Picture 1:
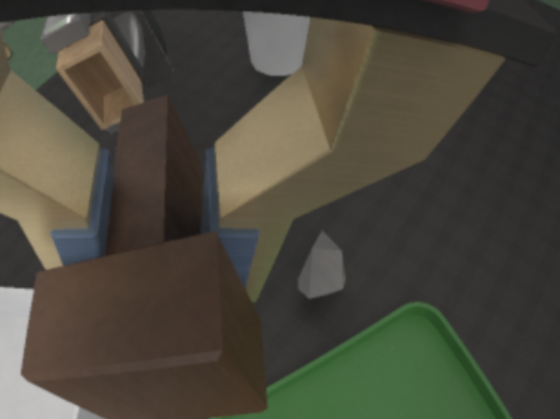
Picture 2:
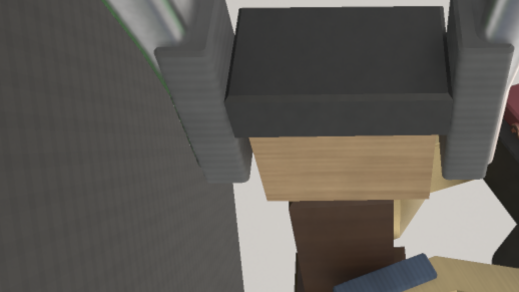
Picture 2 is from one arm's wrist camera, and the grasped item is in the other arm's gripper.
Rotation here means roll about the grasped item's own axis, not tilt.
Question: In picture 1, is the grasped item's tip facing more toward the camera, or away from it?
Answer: Away
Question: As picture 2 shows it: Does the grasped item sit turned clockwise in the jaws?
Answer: Yes
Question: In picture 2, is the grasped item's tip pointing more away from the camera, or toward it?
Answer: Toward
